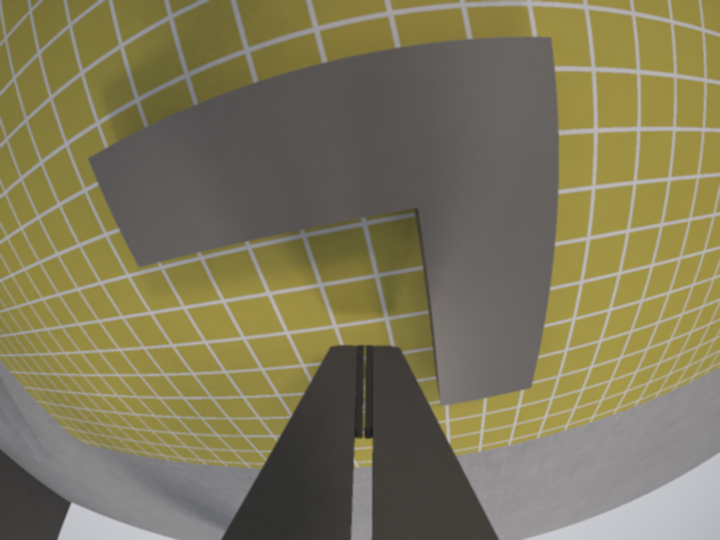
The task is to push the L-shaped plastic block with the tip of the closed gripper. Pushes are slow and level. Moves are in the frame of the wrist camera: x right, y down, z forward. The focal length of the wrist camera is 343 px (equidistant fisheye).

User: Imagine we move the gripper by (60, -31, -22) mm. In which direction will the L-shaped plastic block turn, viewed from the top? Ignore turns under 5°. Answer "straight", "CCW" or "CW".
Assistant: CCW
